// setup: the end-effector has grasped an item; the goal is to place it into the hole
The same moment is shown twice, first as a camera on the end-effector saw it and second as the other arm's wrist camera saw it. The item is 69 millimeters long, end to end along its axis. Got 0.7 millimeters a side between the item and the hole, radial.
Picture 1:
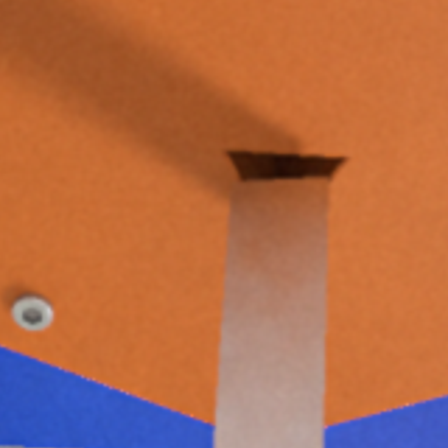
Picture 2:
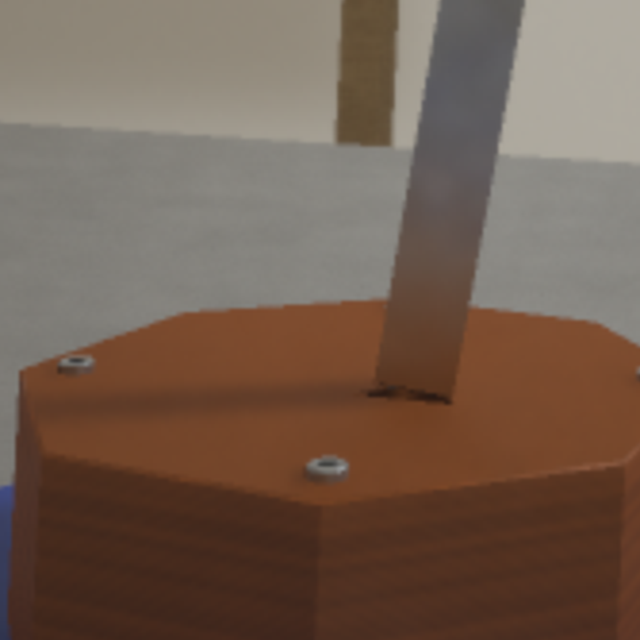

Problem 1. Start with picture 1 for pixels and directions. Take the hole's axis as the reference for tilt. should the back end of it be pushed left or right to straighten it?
right
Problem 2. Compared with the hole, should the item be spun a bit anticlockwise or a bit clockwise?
clockwise
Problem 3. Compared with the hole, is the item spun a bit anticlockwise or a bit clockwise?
anticlockwise
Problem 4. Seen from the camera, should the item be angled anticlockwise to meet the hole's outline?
No
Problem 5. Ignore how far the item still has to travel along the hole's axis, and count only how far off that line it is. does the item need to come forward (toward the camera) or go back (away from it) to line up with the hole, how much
forward, 1 mm
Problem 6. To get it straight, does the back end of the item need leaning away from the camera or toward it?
Toward the camera
